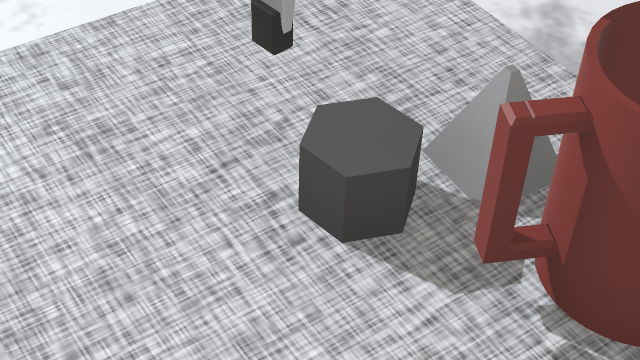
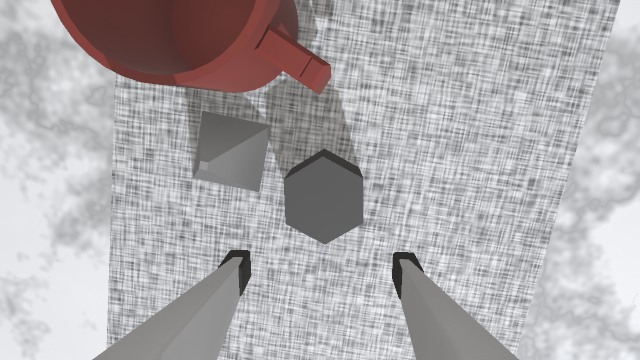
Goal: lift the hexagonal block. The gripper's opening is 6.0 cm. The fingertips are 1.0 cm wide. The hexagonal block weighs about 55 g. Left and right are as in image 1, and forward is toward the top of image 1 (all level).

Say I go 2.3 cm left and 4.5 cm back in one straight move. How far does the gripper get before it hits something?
All the way
